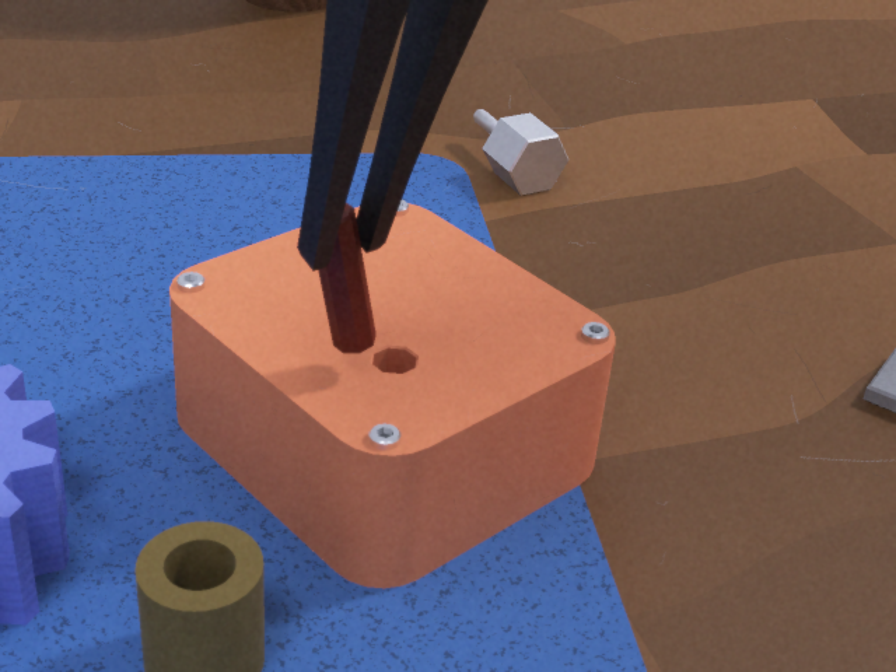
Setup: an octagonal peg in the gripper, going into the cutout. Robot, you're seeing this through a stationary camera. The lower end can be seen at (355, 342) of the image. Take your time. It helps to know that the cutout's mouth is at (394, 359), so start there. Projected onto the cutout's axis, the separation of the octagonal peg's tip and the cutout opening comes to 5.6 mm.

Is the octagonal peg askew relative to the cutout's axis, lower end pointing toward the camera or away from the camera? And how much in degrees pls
Away, 4°
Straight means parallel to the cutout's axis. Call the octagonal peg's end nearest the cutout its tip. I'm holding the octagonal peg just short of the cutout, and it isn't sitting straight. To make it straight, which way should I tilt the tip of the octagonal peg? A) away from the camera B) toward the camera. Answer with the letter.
B
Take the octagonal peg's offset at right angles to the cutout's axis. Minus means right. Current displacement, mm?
7 mm
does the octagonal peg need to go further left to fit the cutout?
no
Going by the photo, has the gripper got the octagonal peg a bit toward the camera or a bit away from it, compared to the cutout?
A bit toward the camera, 4 mm.
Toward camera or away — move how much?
4 mm away from the camera.
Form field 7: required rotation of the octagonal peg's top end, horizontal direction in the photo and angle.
Right, 10°
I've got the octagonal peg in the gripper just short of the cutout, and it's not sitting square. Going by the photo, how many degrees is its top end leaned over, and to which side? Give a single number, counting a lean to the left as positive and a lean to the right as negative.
10°
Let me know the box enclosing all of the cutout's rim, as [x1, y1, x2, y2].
[372, 346, 416, 372]
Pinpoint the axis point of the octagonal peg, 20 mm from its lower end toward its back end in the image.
(336, 243)
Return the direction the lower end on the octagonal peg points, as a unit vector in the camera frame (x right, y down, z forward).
[0.10, 0.77, 0.63]
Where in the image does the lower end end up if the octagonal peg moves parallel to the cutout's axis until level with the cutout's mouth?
(354, 369)
